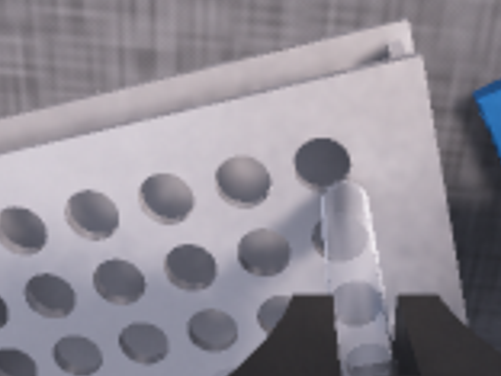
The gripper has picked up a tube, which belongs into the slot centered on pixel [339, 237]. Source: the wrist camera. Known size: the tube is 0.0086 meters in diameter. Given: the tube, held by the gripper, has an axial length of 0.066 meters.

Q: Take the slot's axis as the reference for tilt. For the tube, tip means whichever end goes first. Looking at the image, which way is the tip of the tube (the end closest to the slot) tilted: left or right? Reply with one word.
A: left

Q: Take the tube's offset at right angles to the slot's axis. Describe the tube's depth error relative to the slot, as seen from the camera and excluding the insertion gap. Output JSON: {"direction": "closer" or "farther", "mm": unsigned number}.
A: {"direction": "closer", "mm": 8.2}

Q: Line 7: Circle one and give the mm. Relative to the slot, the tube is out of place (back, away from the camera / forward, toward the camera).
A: Forward, toward the camera, 8.2 mm

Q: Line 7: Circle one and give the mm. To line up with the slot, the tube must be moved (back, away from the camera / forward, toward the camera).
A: Back, away from the camera, 8.2 mm

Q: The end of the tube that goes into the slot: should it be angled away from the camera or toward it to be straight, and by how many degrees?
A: Away from the camera, 3°

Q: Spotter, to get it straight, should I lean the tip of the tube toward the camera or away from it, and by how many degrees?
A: Away from the camera, 3°

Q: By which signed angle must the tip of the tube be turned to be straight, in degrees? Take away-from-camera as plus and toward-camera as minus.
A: +3°
